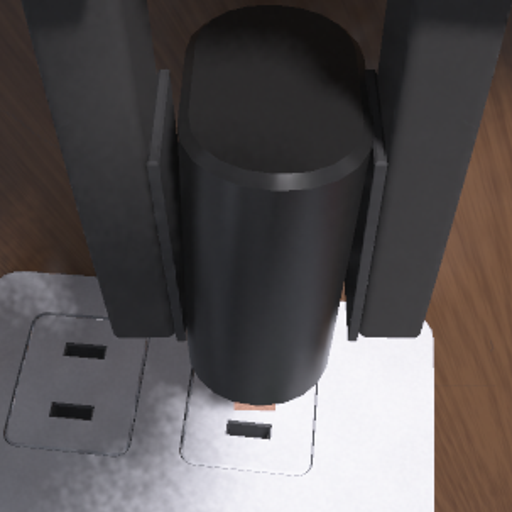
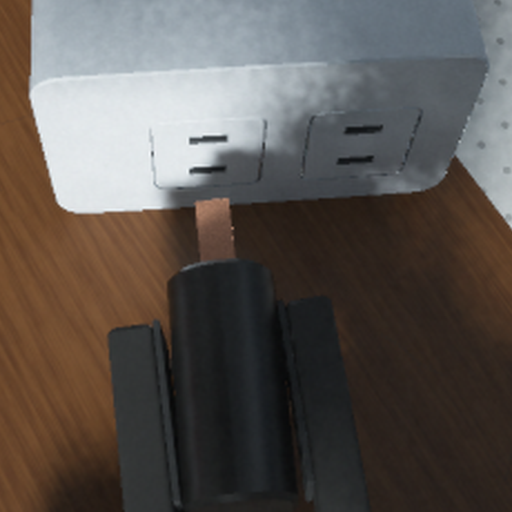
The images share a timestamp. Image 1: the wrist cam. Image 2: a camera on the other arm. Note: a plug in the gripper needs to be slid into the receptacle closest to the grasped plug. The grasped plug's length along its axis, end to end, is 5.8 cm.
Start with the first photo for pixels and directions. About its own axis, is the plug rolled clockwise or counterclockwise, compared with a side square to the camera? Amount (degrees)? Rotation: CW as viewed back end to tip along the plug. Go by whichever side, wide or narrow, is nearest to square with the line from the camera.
Counterclockwise, 3°
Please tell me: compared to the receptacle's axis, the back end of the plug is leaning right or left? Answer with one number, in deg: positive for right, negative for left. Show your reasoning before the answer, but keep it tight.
Tip at (254,372)
50 mm back along its center line: (272,134)
If it were straight, that would be at (280,135)
The difference has a component of 8.4 px left
At about 9.13 px/mm, that's 8.4 / 9.13 = 0.9 mm
Its back end leans asin(0.9 / 50) = 1° that way, so its tip points right
=> -1
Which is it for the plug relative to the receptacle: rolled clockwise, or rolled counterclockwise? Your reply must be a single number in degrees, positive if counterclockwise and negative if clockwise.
+5
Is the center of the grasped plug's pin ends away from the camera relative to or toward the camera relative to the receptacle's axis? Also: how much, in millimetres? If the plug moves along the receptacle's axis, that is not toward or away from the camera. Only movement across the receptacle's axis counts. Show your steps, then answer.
The first photo: tip at (254,372), receptacle at (252,397)
The second photo: tip at (214,215), receptacle at (208,155)
Let g be the gap along the axis, d the offset away from the first photo's camera, and s the offset to the right in the first photo
s ≈ 0.0 mm
In the first photo it looks 4.0 mm out along the axis: 0.5 g + 0.86 d = 4.0
In the second photo it looks 11.6 mm out along the axis: 0.88 g + 0.48 d - 0.02 s = 11.6
Solving: g = 15.6 mm, d = -4.4 mm
=> Toward, 4.4 mm
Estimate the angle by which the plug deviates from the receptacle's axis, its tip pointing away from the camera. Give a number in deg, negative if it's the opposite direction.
0
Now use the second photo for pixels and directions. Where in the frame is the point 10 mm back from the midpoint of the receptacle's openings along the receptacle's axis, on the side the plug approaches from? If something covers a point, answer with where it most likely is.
(211,199)
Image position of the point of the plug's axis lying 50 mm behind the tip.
(238,470)
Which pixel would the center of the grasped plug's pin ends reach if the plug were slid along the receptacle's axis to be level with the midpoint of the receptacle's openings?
(208,144)
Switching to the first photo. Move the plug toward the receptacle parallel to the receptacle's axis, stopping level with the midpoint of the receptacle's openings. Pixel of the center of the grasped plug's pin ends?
(249,420)
